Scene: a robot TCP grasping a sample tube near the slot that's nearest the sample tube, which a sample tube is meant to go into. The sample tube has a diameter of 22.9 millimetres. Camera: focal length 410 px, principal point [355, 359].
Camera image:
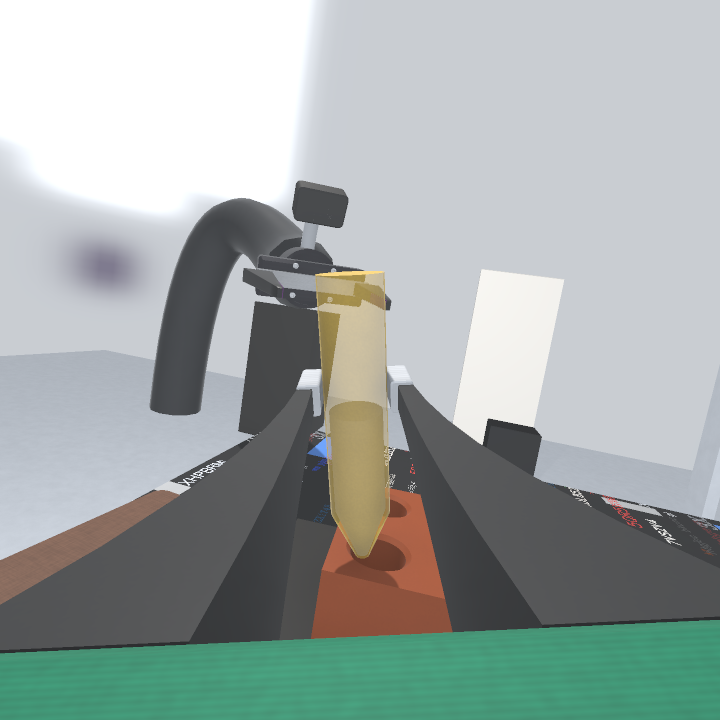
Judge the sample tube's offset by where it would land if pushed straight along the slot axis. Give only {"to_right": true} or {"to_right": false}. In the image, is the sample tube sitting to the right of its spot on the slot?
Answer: {"to_right": false}
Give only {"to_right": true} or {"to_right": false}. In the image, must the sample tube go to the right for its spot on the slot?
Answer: {"to_right": true}
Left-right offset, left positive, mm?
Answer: 6 mm
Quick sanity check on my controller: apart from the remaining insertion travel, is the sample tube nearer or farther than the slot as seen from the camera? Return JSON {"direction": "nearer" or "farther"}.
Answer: {"direction": "nearer"}
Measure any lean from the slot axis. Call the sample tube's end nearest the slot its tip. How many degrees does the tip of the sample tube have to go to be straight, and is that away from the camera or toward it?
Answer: 10°, toward the camera
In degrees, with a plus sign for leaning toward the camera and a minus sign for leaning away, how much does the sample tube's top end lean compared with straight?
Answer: +10°
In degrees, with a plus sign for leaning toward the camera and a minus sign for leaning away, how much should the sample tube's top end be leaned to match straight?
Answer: -10°
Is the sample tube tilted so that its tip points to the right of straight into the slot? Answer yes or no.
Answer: yes
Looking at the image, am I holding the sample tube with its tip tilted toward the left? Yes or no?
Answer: No
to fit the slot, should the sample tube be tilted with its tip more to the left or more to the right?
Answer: left
